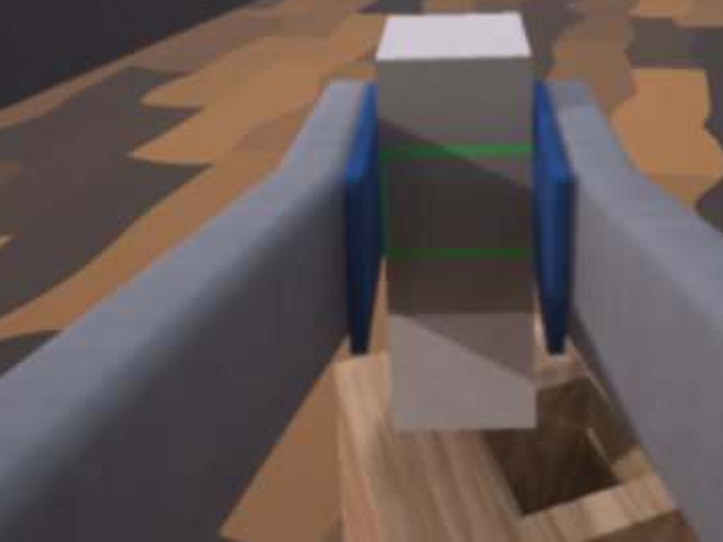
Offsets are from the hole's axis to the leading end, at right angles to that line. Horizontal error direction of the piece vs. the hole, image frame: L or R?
L

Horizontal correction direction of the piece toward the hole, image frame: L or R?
R

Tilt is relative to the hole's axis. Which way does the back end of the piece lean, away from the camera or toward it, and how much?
Toward the camera, 2.4 degrees.

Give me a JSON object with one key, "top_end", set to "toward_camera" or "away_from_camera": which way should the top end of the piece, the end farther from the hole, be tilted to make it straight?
{"top_end": "away_from_camera"}

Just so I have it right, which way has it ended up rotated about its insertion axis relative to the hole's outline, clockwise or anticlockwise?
Clockwise
